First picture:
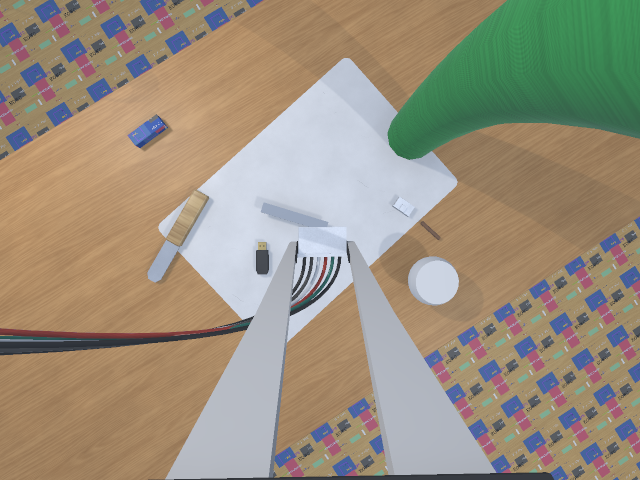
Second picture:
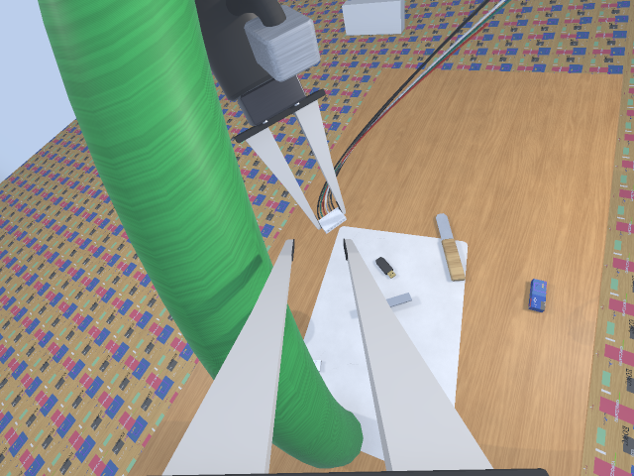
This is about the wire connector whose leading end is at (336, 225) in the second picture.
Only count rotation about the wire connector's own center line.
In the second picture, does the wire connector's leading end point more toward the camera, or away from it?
toward
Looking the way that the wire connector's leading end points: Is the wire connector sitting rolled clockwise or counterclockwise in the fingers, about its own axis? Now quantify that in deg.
6.0° clockwise
